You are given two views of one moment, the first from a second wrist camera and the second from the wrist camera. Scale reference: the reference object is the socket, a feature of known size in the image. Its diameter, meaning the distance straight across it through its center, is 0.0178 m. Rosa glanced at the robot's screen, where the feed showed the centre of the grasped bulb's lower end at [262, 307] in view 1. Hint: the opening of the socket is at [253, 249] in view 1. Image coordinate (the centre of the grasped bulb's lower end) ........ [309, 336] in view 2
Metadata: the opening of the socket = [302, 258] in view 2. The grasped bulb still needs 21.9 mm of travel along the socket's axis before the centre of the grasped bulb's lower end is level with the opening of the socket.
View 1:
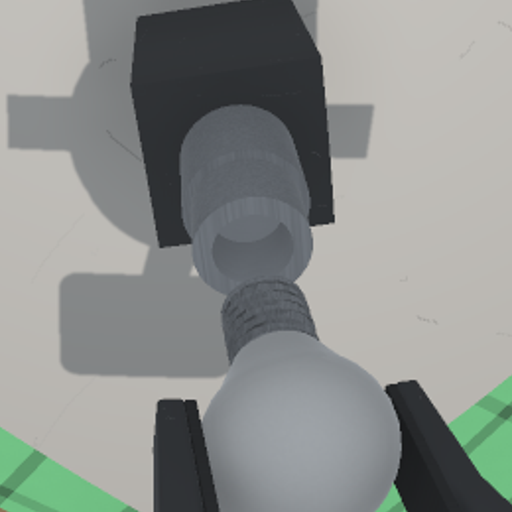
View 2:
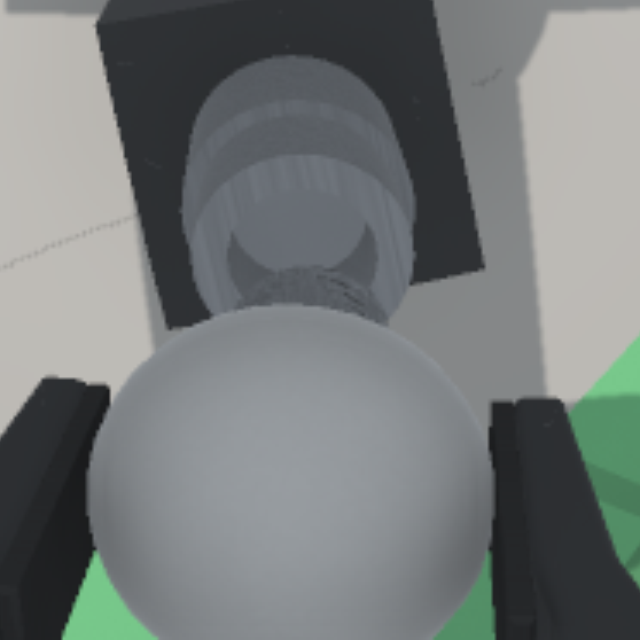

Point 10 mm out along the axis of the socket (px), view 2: [305, 288]
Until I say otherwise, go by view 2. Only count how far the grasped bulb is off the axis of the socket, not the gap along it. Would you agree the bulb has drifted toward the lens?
No
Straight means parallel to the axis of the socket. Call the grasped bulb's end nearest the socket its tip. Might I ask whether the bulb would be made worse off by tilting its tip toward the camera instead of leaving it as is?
No
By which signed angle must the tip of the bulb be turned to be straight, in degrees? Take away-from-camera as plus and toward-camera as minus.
-2°
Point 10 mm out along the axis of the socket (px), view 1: [257, 276]
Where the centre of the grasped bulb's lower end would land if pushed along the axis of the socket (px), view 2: [302, 264]
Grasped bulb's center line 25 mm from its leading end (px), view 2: [298, 436]
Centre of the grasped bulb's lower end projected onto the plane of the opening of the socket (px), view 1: [253, 246]
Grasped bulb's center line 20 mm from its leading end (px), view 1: [281, 378]
